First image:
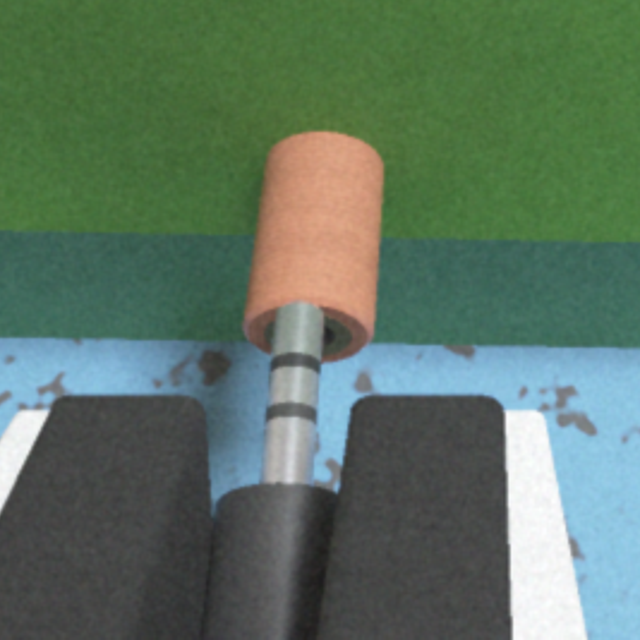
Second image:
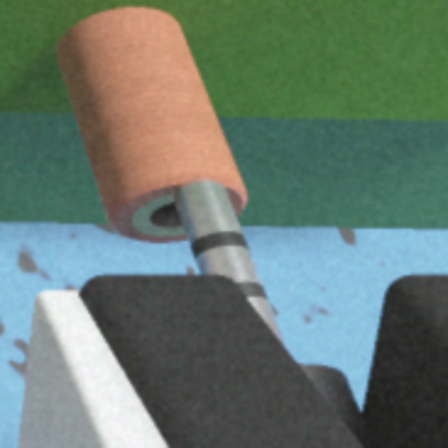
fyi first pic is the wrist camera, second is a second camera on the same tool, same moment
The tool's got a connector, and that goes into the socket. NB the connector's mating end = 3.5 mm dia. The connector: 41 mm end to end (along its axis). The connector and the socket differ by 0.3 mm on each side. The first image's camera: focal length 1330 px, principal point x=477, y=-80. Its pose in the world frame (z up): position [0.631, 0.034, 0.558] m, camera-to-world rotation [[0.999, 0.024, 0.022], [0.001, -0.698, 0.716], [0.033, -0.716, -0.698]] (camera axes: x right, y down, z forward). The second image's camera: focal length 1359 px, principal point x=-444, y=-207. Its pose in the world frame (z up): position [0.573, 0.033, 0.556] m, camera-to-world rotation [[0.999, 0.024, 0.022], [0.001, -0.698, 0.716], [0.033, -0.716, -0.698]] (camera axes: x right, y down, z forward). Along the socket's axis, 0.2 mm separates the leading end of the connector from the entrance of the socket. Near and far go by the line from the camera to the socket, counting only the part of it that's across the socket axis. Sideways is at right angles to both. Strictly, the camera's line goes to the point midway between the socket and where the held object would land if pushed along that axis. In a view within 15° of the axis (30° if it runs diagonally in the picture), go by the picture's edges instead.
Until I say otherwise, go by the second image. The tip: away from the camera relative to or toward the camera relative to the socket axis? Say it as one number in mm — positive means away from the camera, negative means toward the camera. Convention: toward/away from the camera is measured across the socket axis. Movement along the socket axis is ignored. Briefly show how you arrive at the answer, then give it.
The second image: tip at x=196, y=186, socket at x=178, y=213
The first image: tip at x=300, y=308, socket at x=308, y=335
Let g be the gap along the axis, d the offset away from the second image's camera, and s the offset to the right in the second image
s ≈ 1.8 mm
In the second image it looks -1.5 mm out along the axis: 0.9 g + 0.44 d = -1.5
In the first image it looks -0.8 mm across the axis (right is positive): 0.57 d + 0.82 s = -0.8
Solving: g = 0.3 mm, d = -4.0 mm
Final answer: -4.0
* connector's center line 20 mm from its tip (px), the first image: x=276, y=608
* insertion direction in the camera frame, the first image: [0.00, -0.70, 0.72]
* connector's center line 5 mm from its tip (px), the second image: x=221, y=254
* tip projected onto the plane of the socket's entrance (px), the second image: x=195, y=183
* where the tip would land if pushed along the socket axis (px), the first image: x=300, y=305
